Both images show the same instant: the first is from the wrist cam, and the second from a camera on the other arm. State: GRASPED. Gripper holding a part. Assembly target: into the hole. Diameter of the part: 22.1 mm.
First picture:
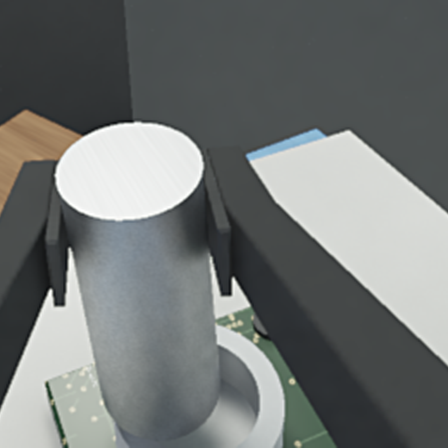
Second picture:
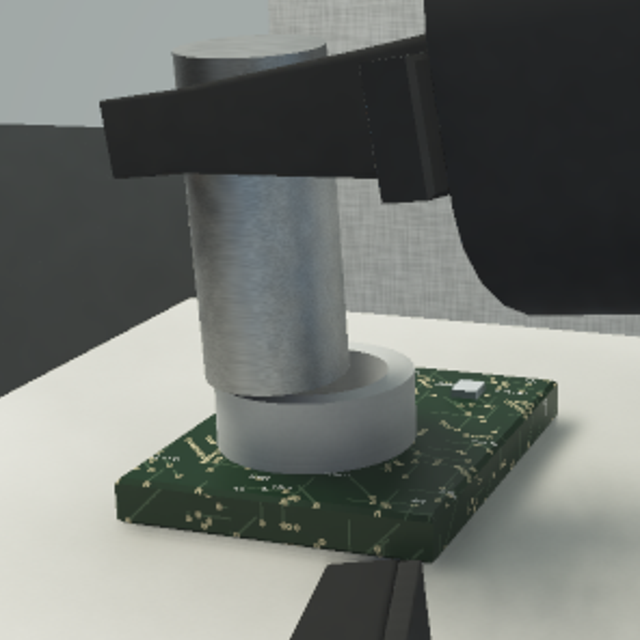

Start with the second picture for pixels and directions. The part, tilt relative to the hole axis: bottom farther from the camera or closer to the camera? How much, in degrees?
Farther, 2 degrees
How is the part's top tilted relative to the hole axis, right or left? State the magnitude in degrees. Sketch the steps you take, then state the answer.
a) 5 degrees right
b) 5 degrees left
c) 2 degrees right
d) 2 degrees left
Bottom at [278, 369]
50 mm back along its center line: [250, 46]
If it were straight, that would be at [262, 44]
The difference has a component of 12.2 px left
At about 6.98 px/mm, that's 12.2 / 6.98 = 1.7 mm
Its top leans asin(1.7 / 50) = 2° that way, so its bottom points right
Final answer: d
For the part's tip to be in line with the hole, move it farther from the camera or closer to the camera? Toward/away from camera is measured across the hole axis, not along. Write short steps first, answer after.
The second picture: bottom at [278, 369], hole at [315, 370]
The first picture: bottom at [159, 381], hole at [195, 393]
Let g be the gap along the axis, d the offset away from the second picture's camera, and s the offset to the right in the second picture
s ≈ -5.7 mm
In the second picture it looks 0.5 mm out along the axis: 0.95 g + 0.31 d = 0.5
In the first picture it looks -6.5 mm across the axis (right is positive): 0.63 d + 0.78 s = -6.5
Solving: g = 1.6 mm, d = -3.3 mm
Final answer: Farther
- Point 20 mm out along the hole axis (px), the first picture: [193, 317]
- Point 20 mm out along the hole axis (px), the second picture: [309, 247]
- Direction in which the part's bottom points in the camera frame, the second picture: [0.03, 0.96, 0.29]
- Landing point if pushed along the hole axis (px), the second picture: [278, 379]
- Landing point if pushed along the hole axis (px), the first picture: [160, 386]
